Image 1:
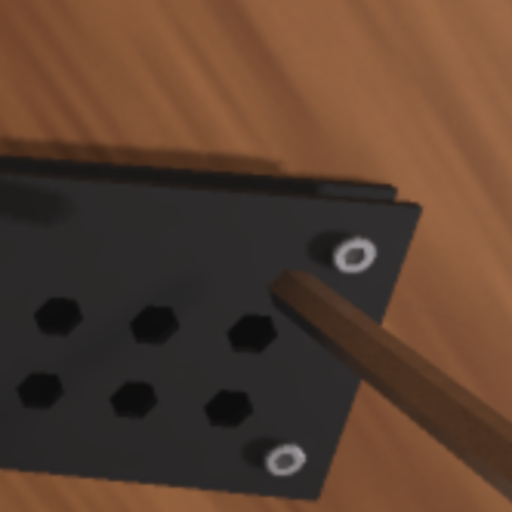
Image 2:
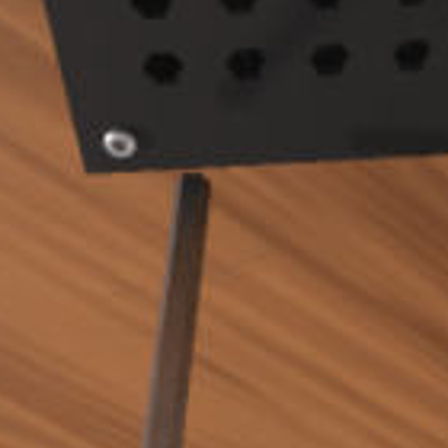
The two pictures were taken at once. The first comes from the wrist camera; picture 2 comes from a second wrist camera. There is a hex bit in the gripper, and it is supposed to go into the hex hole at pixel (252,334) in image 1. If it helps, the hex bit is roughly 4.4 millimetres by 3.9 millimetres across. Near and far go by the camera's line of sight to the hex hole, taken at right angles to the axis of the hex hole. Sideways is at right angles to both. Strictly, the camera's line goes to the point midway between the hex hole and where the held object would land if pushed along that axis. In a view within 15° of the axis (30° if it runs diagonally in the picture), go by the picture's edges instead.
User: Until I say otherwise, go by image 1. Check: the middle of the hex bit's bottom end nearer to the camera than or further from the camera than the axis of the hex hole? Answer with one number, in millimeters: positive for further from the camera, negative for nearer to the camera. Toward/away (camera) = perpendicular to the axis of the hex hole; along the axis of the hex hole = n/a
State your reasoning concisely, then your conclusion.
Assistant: Image 1: leading end at (289, 287), hex hole at (252, 334)
Image 2: leading end at (194, 183), hex hole at (164, 68)
Let g be the gap along the axis, d the offset away from image 1's camera, and s the offset to the right in image 1
s ≈ 5.6 mm
In image 1 it looks -1.8 mm out along the axis: 0.54 g + 0.84 d - 0.03 s = -1.8
In image 2 it looks 13.1 mm out along the axis: 0.6 g - 0.42 d + 0.68 s = 13.1
Solving: g = 9.7 mm, d = -8.2 mm
=> -8.2
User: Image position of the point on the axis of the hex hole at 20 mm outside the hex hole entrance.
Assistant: (331, 427)
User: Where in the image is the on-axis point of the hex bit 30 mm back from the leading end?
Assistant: (478, 435)
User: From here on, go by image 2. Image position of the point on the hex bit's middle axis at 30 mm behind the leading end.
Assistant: (170, 374)
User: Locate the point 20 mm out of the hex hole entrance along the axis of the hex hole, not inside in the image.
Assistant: (158, 179)
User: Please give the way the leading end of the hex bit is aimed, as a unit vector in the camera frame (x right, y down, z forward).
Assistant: [0.00, -0.82, 0.58]
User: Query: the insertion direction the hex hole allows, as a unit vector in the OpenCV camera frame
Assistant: [-0.07, -0.79, 0.60]
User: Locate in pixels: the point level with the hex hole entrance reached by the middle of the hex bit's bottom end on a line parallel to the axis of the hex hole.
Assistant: (195, 131)
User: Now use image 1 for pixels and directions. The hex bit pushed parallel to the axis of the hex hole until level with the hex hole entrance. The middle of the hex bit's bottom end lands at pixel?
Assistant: (251, 250)
